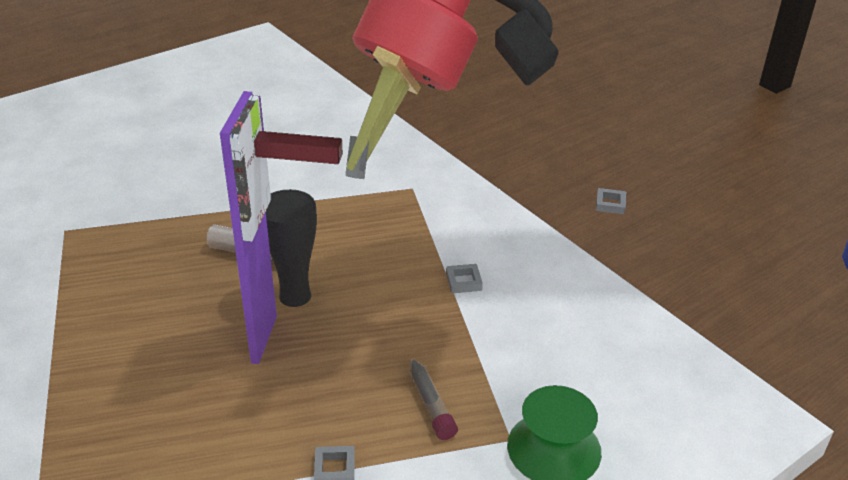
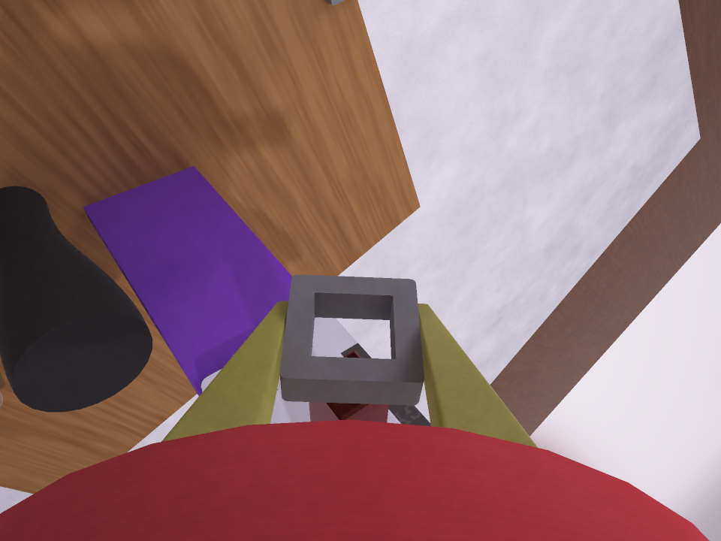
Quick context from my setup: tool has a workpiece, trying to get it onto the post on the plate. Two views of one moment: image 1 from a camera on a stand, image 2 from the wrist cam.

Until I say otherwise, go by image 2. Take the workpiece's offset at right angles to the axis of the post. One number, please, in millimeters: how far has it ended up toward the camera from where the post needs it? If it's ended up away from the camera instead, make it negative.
-3.1 mm

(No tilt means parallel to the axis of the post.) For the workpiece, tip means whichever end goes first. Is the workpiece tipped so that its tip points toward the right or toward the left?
Its tip points toward the left.

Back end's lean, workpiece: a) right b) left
a

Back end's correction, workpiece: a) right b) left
b

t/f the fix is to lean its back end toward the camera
true
